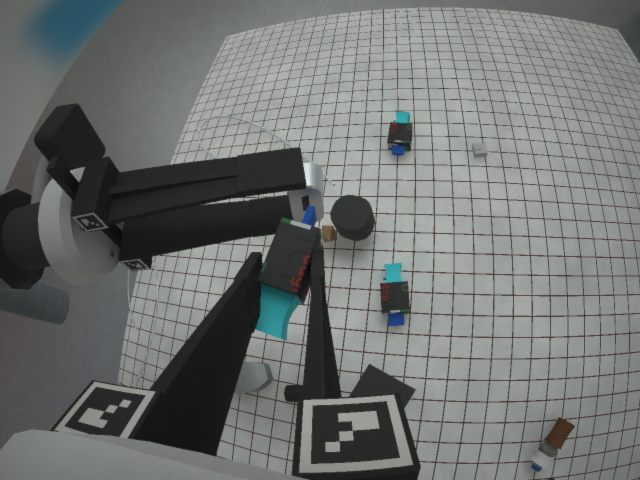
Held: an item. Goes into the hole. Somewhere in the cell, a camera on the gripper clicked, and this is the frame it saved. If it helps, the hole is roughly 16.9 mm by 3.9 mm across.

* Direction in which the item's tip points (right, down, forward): [0.32, -0.89, 0.32]
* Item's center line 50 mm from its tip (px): (277, 305)

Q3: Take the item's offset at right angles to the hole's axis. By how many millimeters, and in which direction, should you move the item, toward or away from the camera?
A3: 4 mm away from the camera

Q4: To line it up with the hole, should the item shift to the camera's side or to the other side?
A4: the other side
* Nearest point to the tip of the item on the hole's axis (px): (305, 216)

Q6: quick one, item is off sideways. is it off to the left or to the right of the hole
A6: to the right

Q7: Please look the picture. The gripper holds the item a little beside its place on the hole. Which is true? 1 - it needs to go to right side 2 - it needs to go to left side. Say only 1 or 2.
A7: 2
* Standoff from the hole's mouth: 8 mm
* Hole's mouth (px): (305, 204)

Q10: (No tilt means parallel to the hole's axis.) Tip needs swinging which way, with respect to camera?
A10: Away from the camera.

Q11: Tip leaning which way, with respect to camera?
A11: Toward the camera.
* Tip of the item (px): (312, 212)
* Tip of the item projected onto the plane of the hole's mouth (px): (312, 199)

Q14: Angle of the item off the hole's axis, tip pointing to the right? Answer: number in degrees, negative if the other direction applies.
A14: +20

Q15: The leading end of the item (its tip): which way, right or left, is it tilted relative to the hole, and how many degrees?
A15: Right, 20°
